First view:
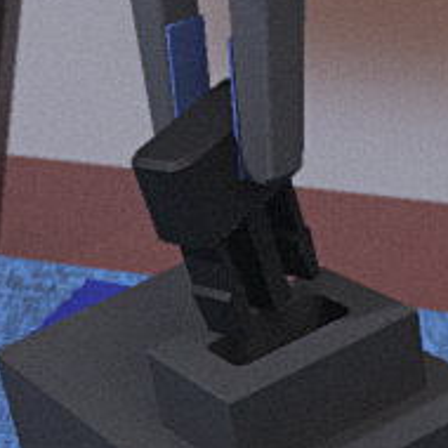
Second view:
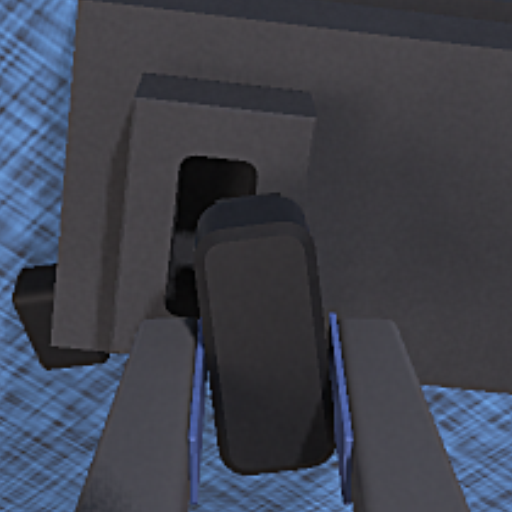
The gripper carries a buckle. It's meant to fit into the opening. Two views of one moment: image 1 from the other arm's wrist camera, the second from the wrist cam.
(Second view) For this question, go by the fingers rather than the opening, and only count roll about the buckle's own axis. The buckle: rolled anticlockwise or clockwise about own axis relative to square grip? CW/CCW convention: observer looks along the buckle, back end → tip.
anticlockwise
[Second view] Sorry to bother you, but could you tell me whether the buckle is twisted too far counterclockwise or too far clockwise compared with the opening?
Counterclockwise
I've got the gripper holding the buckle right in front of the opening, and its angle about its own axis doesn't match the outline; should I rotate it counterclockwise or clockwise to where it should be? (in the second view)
Rotate it 14° clockwise.
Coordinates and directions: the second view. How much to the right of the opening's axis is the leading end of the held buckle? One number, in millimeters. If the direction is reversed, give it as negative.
5.4
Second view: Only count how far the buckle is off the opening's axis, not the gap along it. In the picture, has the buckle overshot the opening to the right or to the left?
It has overshot to the right.
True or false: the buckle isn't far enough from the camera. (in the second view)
False
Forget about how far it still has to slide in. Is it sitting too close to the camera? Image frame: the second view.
No
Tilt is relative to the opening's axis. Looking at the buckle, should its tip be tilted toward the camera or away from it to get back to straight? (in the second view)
toward
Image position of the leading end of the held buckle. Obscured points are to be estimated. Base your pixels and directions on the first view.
(264, 302)
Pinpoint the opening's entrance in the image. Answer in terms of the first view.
(278, 329)
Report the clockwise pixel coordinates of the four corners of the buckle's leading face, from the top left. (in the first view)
(208, 330), (279, 265), (321, 273), (248, 341)
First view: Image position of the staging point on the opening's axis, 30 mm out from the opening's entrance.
(246, 139)
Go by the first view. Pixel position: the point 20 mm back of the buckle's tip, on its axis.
(227, 189)
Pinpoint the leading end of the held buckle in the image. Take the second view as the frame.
(256, 267)
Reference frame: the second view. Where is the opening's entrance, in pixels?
(210, 240)
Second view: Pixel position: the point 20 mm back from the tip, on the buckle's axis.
(262, 315)
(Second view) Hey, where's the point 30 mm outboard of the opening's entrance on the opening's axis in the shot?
(201, 356)
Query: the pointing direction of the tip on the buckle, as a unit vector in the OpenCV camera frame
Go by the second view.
[-0.03, -0.13, 0.99]
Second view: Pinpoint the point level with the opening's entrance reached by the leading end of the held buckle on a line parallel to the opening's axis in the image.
(256, 262)
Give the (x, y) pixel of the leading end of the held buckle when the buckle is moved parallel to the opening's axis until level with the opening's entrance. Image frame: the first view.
(266, 310)
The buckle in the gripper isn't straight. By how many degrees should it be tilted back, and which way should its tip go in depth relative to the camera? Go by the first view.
4°, tip toward the camera
